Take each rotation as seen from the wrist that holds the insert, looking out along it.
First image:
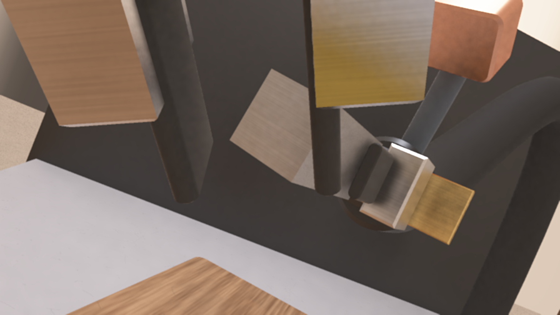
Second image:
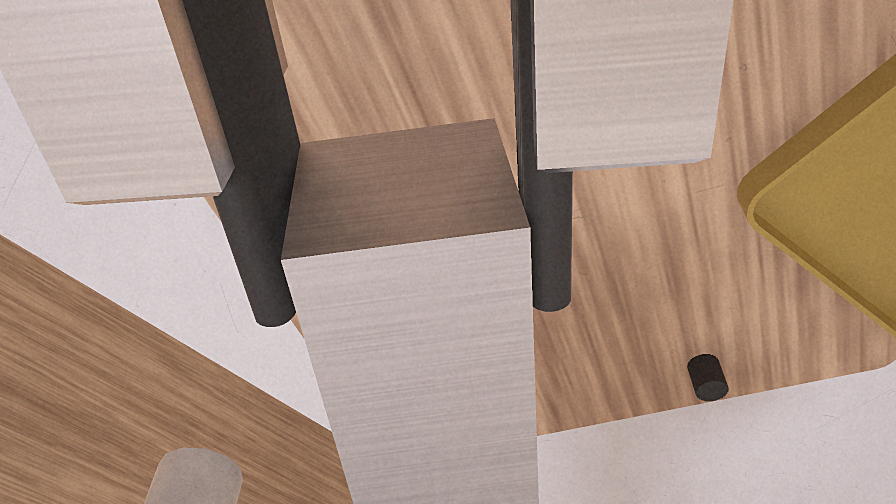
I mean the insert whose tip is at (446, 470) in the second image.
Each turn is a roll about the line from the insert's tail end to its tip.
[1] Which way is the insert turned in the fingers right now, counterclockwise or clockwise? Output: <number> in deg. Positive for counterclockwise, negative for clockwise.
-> +7
